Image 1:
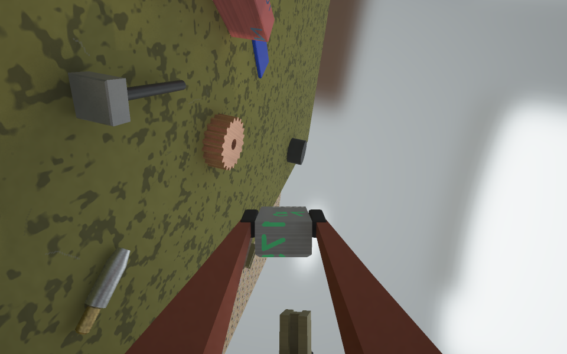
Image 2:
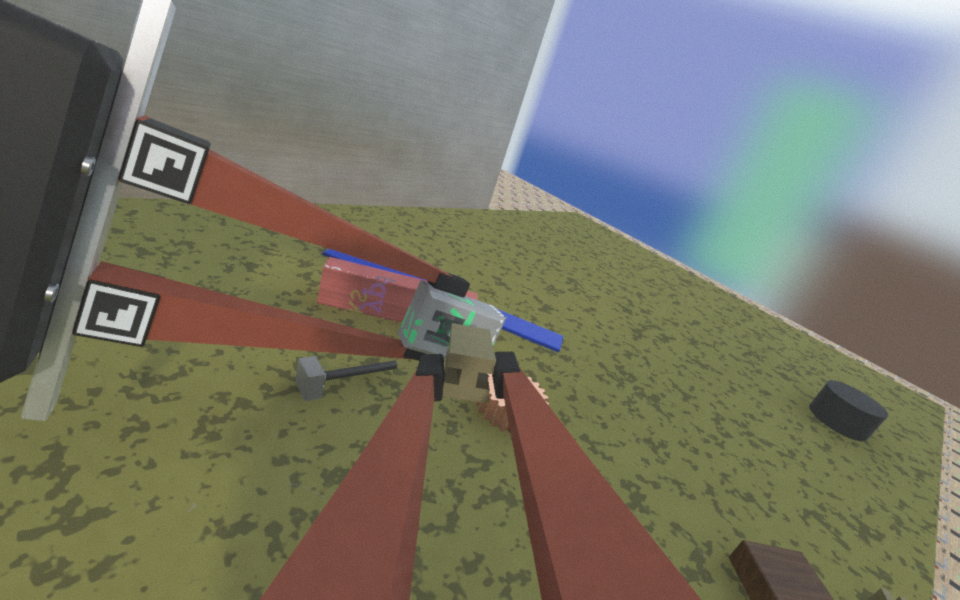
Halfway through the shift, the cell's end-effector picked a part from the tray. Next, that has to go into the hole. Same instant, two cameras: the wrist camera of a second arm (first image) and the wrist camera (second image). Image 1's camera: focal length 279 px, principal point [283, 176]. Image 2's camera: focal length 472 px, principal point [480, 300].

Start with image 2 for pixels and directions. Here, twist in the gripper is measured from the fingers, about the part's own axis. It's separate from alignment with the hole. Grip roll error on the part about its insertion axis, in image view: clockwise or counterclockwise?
clockwise
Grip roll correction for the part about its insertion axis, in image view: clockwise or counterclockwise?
counterclockwise
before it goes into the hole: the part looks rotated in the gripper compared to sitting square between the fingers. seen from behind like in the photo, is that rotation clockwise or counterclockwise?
clockwise
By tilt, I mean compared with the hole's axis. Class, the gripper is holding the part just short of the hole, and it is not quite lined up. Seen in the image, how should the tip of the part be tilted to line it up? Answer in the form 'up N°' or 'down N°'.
up 7°
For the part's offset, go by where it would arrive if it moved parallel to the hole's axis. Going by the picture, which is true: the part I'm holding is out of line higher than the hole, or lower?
higher
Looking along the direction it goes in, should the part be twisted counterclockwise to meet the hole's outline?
No.
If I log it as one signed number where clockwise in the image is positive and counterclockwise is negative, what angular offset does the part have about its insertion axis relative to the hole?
-13°
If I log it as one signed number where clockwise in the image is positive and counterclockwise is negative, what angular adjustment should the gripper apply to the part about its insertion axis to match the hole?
13°
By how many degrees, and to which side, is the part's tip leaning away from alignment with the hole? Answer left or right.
17 degrees, right
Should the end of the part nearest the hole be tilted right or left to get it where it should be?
left
